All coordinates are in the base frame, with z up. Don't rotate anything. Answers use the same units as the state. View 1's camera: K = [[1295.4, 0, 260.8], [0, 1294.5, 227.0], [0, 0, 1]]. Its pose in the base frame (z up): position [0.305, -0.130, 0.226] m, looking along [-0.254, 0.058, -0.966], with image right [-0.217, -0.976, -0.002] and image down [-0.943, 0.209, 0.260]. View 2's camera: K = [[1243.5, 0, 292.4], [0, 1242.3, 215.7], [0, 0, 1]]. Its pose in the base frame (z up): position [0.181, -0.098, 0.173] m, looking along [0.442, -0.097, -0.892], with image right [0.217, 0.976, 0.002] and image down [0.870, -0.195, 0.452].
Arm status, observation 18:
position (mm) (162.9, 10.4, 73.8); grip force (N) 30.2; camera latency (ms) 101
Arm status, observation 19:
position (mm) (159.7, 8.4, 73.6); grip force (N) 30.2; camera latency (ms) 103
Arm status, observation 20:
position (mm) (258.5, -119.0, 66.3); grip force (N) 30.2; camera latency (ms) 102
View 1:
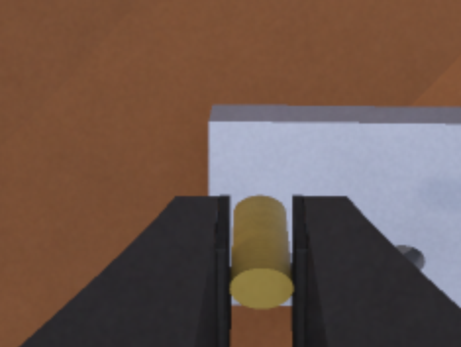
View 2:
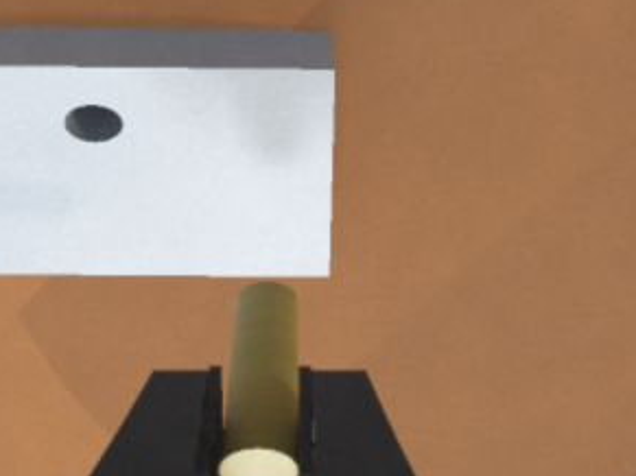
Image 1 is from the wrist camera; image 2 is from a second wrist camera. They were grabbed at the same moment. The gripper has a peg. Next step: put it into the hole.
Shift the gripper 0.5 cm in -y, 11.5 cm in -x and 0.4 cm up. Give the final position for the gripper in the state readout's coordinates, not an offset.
(143.5, -124.0, 70.3)
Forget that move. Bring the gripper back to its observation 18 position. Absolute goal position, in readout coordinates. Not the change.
(162.9, 10.4, 73.8)
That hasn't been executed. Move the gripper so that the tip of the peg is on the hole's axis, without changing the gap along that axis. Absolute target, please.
(239.3, -139.2, 66.3)
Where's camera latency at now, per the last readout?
102 ms
